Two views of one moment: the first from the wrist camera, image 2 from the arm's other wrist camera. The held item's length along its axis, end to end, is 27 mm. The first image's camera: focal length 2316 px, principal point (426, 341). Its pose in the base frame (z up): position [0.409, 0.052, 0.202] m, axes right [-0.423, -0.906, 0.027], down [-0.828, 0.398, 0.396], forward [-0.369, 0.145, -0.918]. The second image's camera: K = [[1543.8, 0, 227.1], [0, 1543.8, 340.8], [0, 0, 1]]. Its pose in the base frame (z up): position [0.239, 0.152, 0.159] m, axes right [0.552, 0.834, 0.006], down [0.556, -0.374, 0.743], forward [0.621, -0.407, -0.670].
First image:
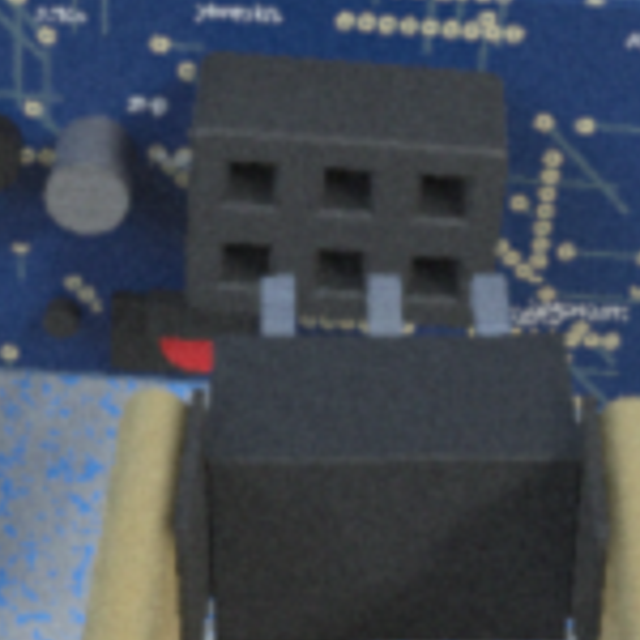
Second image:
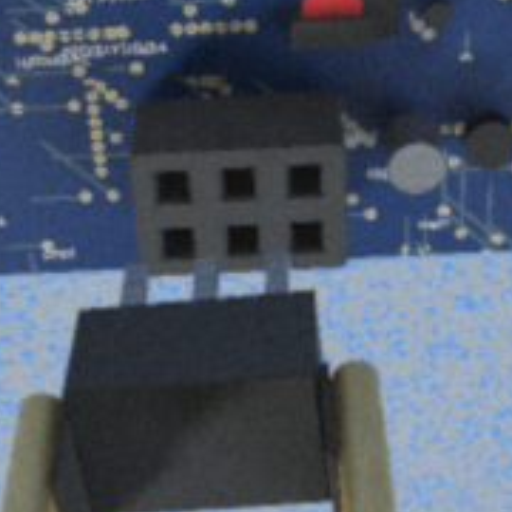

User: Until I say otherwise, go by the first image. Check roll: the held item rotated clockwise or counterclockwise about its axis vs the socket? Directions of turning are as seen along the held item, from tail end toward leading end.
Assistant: counterclockwise

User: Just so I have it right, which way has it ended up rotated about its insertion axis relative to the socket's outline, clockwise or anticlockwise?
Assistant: Anticlockwise

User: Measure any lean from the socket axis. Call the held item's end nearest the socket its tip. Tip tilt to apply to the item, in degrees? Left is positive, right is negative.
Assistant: -2°

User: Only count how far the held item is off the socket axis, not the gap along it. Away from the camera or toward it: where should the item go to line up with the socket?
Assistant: Away from it

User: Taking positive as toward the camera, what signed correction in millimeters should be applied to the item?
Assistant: -1.2 mm

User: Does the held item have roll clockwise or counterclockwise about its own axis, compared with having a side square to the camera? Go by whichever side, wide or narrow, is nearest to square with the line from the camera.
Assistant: clockwise
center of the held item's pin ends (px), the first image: (383, 331)
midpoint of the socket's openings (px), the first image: (343, 233)
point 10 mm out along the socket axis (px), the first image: (340, 301)
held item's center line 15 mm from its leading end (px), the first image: (388, 449)
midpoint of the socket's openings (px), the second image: (240, 212)
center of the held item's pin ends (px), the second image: (212, 296)
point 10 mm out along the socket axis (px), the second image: (240, 256)
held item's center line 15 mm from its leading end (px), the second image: (205, 376)
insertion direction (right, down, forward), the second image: [0.01, -0.58, 0.81]
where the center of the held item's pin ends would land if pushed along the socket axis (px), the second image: (214, 223)
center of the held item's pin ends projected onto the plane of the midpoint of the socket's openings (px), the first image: (384, 222)
